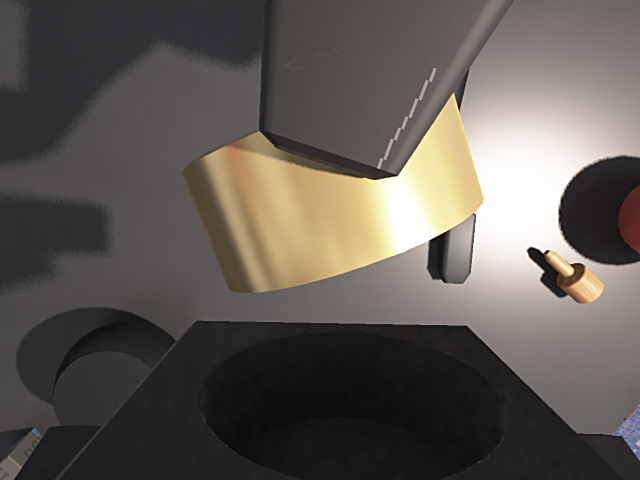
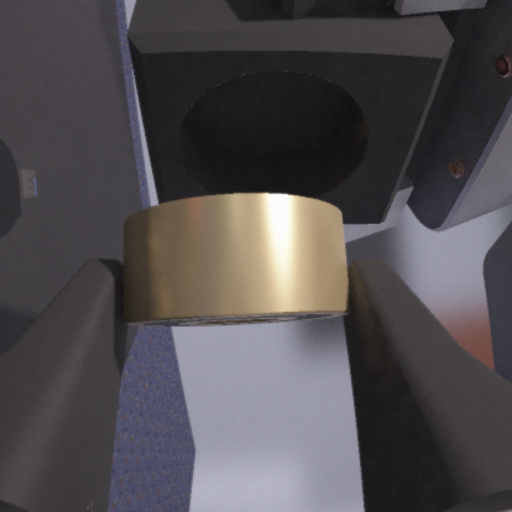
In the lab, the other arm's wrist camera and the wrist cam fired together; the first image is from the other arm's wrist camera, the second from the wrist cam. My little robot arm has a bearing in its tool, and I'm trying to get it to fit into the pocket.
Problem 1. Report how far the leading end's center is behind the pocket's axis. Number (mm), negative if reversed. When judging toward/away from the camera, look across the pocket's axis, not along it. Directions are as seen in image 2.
-0.6
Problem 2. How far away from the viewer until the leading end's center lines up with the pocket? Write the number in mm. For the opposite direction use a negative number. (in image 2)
0.6
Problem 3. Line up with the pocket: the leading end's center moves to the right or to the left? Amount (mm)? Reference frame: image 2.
8.3 mm right
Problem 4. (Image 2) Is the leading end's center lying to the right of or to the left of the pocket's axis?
Left
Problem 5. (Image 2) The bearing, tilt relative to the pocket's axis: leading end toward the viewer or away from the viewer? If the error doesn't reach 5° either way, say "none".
Toward
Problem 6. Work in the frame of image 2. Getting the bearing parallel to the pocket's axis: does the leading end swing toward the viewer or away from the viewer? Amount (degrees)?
21° away
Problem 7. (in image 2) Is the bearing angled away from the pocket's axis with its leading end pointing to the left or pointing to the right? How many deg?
0°
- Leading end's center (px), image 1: x=350, y=236
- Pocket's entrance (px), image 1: x=350, y=381
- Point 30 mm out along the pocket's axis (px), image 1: x=358, y=150
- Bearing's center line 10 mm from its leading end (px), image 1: x=327, y=170
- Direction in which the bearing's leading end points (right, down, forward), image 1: [0.34, 0.93, 0.16]
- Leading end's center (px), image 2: x=232, y=226
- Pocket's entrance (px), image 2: x=273, y=148
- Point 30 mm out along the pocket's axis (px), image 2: x=286, y=285
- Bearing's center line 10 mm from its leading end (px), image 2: x=235, y=283
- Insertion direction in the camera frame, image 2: [-0.02, -0.81, 0.58]
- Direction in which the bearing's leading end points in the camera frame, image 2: [-0.05, -0.97, 0.25]
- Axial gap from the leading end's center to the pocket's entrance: 18.3 mm
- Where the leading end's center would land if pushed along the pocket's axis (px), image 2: x=231, y=149
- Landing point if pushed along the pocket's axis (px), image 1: x=346, y=355
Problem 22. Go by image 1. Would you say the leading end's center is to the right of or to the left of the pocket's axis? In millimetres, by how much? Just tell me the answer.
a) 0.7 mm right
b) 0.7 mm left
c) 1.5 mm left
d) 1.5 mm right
b
